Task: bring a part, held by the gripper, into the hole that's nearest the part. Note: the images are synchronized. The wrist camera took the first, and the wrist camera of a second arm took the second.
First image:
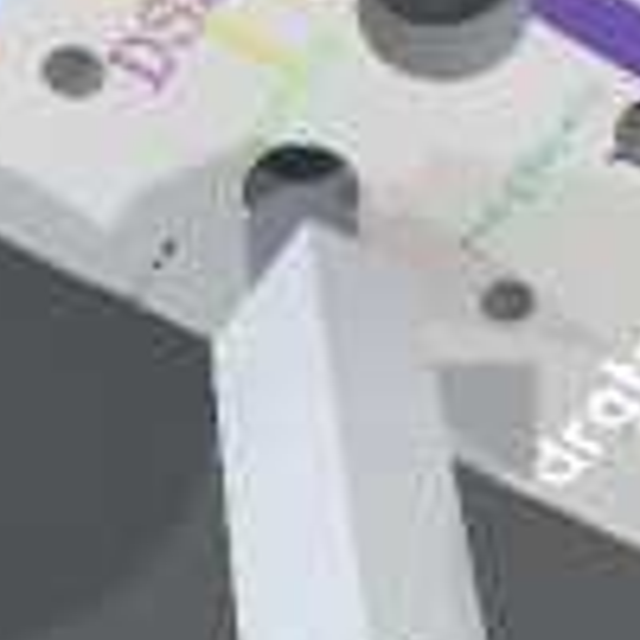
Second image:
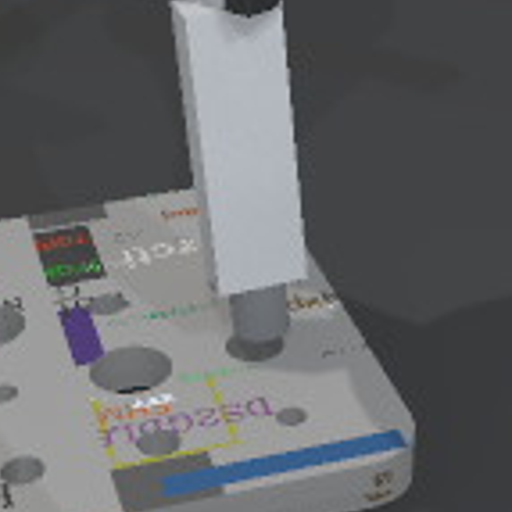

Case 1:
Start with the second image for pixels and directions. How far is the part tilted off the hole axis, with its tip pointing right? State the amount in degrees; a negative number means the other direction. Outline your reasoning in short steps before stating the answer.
Tip at [261, 328]
30 mm back along its center line: [241, 151]
If it were straight, that would be at [253, 157]
The difference has a component of 11.1 px left
At about 6.78 px/mm, that's 11.1 / 6.78 = 1.6 mm
Its rear end leans asin(1.6 / 30) = 3° that way, so its tip points right
Answer: 3
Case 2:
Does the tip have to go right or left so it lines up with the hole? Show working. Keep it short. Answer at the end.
Tip at [261, 328], hole at [254, 345]
Gap along the axis ≈ 2.3 mm
Pushed straight in, it lands at [262, 340]
Its miss has a component of 7.9 px right
Scale that way ≈ 6.33 px/mm
Offset = 7.9 / 6.33 = 1.2 mm
Answer: left
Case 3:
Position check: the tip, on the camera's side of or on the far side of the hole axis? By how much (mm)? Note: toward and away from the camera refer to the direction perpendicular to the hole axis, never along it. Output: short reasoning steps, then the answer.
The second image: tip at [261, 328], hole at [254, 345]
The first image: tip at [301, 229], hole at [301, 192]
Let g be the gap along the axis, d the offset away from the second image's camera, and s the offset to the right in the second image
s ≈ 1.2 mm
In the second image it looks 2.6 mm out along the axis: 0.83 g + 0.55 d = 2.6
In the first image it looks 0.0 mm across the axis (right is positive): 0.71 d - 0.71 s = 0.0
Solving: g = 2.3 mm, d = 1.2 mm
Answer: far side, 1.2 mm
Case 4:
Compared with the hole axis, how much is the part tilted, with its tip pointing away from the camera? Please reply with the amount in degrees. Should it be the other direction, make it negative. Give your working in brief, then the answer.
Tip at [261, 328]
30 mm back along its center line: [241, 151]
If it were straight, that would be at [253, 157]
The difference has a component of 7.4 px away from the camera
At about 3.05 px/mm, that's 7.4 / 3.05 = 2.4 mm
Its rear end leans asin(2.4 / 30) = 5° that way, so its tip points towards the camera
Answer: -5
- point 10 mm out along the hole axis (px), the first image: [300, 270]
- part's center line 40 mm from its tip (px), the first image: [353, 597]
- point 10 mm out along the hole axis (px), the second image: [251, 291]
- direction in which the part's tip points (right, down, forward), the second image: [0.11, 0.87, 0.48]
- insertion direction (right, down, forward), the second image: [0.05, 0.83, 0.55]
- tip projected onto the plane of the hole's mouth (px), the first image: [301, 211]
